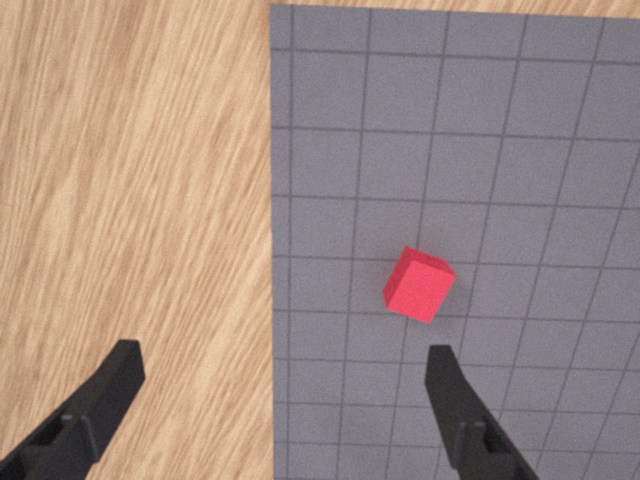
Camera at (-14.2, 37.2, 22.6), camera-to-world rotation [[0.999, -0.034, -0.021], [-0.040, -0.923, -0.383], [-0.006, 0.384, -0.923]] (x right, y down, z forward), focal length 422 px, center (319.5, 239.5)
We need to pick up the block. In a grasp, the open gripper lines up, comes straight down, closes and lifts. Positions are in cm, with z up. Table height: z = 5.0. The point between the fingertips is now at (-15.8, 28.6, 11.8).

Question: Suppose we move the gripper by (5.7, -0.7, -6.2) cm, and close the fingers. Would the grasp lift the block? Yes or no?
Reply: Yes
